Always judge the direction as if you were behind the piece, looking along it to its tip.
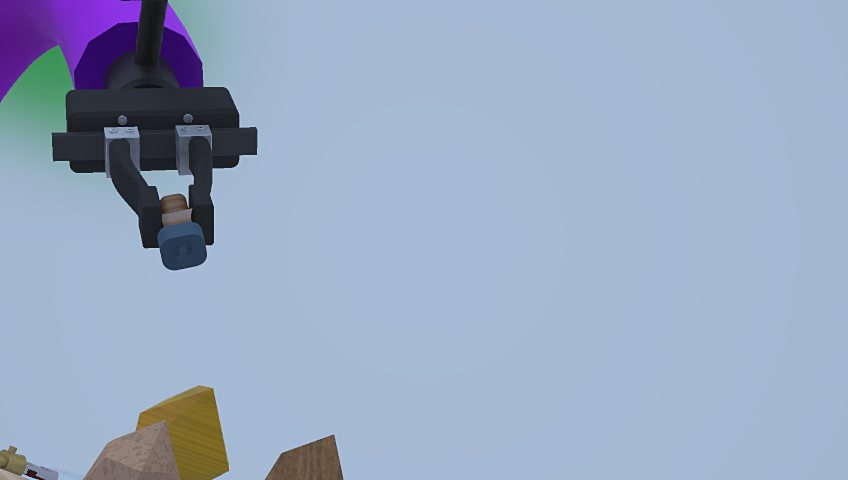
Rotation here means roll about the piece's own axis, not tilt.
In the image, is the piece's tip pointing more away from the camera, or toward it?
toward
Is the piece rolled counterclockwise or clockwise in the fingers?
clockwise
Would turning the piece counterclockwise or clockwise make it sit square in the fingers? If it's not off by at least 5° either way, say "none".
counterclockwise
